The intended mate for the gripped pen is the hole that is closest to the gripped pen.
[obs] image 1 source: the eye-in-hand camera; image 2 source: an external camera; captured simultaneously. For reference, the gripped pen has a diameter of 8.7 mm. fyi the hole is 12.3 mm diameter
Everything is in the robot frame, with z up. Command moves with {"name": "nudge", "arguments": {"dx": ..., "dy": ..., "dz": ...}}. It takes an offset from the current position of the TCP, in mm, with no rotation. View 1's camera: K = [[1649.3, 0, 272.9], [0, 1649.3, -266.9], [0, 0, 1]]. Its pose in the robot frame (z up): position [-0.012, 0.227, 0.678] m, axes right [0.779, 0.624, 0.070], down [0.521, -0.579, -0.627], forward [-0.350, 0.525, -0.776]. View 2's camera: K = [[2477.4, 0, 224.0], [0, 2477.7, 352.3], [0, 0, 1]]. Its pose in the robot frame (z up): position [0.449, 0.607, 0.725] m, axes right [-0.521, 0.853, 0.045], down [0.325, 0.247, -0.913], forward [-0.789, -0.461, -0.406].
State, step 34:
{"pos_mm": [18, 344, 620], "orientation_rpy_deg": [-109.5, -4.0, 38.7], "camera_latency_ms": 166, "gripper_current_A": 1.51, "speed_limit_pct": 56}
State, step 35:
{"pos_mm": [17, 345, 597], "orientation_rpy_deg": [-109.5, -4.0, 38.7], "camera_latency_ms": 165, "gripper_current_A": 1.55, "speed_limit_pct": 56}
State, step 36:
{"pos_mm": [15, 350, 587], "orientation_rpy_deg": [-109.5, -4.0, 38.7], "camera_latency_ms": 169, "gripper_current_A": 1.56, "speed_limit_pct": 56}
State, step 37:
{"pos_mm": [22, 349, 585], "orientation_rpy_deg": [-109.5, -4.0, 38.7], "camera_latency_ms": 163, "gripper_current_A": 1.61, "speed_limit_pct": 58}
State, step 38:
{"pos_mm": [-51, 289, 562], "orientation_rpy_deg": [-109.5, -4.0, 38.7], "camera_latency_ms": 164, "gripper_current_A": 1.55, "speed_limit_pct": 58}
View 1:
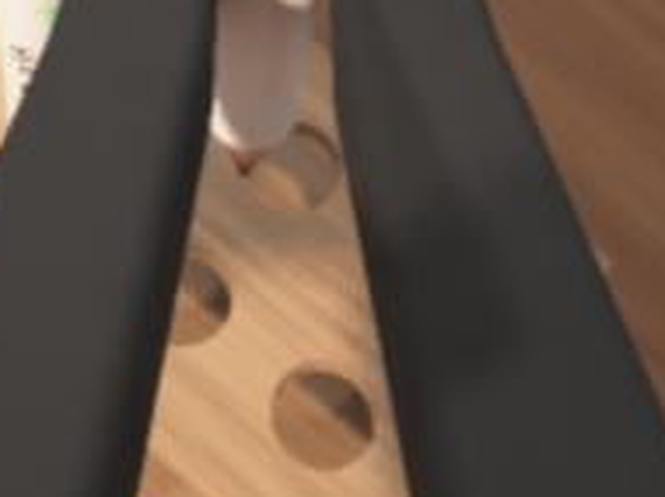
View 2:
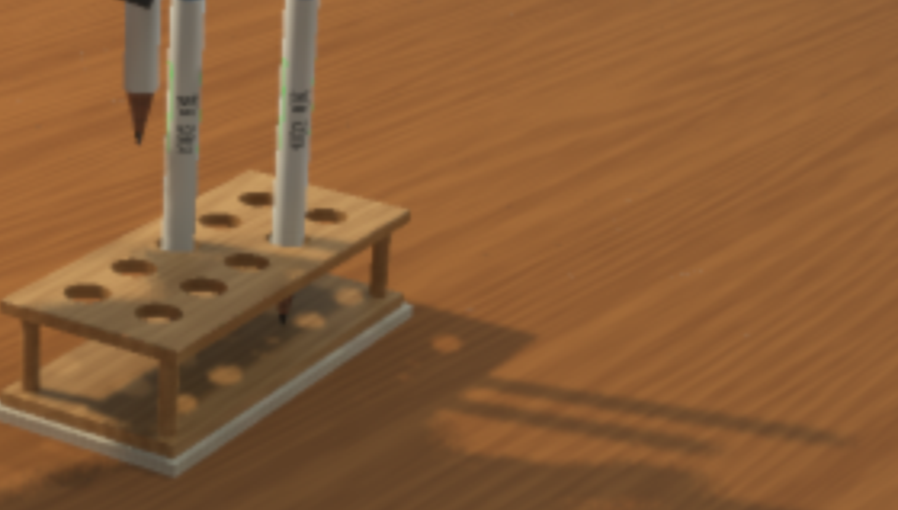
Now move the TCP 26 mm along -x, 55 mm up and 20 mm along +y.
{"name": "nudge", "arguments": {"dx": -26, "dy": 20, "dz": 55}}
